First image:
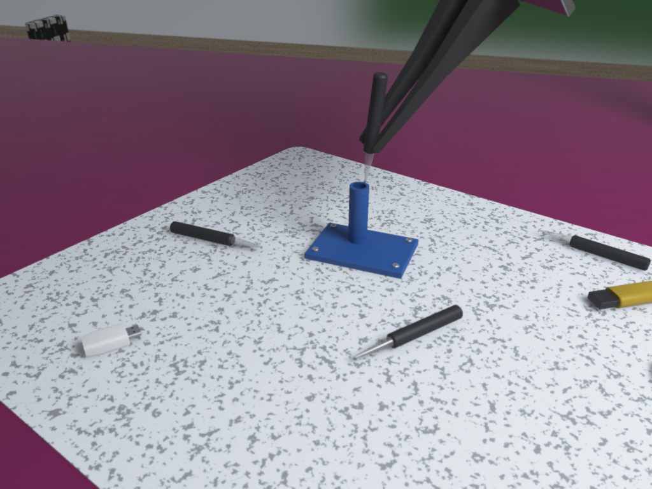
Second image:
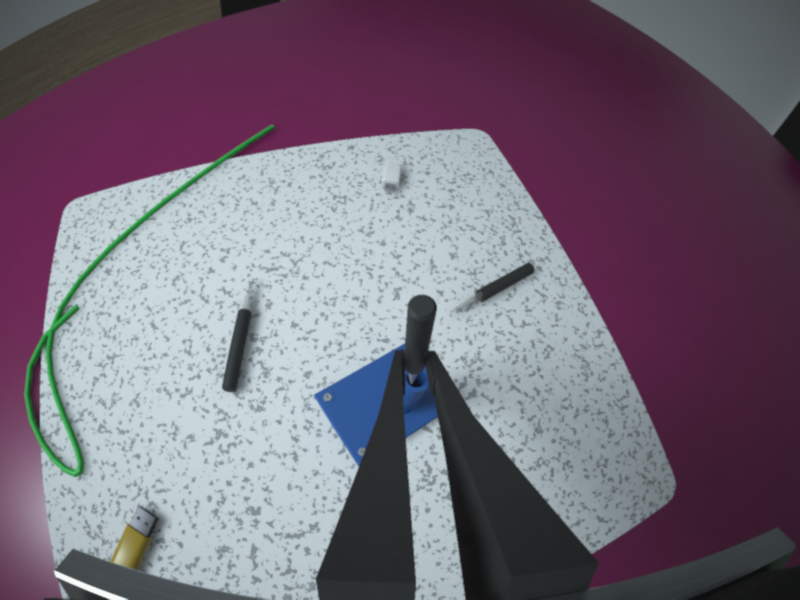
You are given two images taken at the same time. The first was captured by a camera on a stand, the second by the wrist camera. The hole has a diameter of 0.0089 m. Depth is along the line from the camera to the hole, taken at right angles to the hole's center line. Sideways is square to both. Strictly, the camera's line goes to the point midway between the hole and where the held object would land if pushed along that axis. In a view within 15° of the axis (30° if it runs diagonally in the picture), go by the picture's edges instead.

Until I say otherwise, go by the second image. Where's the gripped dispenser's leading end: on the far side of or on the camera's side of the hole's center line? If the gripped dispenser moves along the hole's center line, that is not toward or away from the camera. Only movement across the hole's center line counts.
Camera's side
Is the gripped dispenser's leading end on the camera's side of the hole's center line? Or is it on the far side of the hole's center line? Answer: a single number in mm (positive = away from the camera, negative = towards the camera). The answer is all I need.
-3.5
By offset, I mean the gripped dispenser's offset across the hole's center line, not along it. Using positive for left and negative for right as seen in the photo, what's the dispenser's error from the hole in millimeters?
+0.9 mm
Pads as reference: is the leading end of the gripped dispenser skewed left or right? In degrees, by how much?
0°
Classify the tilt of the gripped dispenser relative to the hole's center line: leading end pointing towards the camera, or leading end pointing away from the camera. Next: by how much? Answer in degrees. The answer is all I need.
Away, 4°
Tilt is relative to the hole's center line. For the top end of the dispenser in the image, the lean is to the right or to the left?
left
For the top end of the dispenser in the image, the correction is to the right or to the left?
right
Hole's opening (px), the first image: (359, 185)
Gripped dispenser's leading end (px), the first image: (365, 183)
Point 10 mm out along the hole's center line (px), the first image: (359, 171)
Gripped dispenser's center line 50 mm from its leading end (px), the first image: (375, 109)
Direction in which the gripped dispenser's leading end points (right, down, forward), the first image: [-0.09, 0.81, 0.58]
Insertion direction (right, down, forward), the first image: [0.00, 0.86, 0.51]
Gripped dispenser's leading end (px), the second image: (411, 382)
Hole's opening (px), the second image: (416, 378)
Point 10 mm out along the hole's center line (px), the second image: (420, 370)
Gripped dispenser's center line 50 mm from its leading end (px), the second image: (418, 336)
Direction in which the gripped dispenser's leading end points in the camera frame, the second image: [-0.02, 0.48, 0.88]
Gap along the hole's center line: 1.6 mm
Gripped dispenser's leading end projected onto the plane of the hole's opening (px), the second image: (411, 383)
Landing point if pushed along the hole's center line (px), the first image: (365, 186)
